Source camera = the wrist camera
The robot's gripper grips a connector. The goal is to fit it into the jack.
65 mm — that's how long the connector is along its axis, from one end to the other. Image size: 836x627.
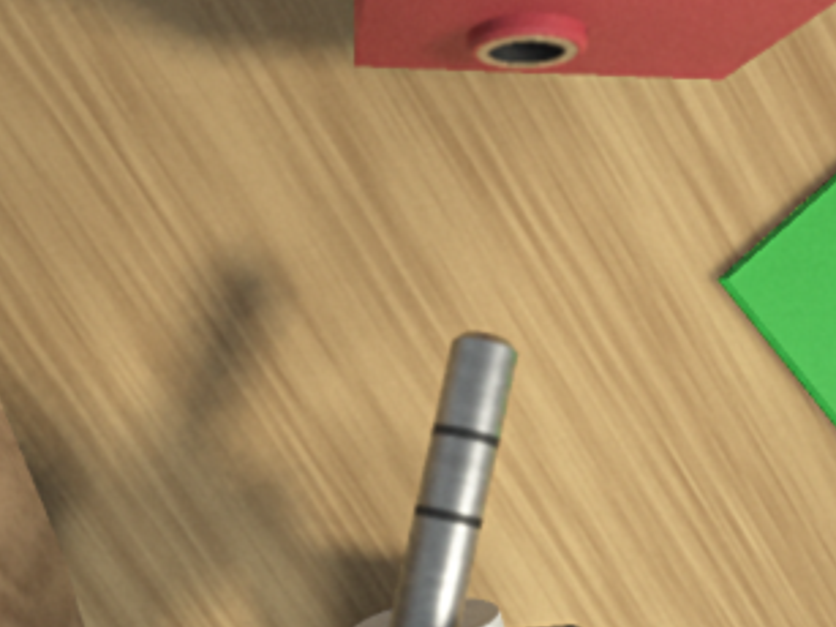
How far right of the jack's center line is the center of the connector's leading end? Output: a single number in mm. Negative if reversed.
-3.0
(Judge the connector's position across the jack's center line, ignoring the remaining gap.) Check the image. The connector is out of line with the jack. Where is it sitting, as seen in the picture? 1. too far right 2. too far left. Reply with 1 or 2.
2
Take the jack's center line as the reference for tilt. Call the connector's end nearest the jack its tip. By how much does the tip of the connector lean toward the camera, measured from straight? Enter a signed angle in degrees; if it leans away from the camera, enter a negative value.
-11.6°
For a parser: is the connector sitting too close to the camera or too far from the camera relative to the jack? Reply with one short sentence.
It is too far from the camera.
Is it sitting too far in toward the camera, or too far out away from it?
Too far out away from it
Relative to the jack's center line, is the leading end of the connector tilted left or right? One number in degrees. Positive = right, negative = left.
10.9
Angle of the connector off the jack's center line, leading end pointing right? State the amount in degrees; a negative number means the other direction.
10.9
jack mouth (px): (526, 52)
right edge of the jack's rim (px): (566, 51)
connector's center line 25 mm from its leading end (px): (429, 603)
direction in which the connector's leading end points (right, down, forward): [0.22, -0.97, 0.08]
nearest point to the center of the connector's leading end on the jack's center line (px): (520, 337)
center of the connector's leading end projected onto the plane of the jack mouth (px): (491, 68)
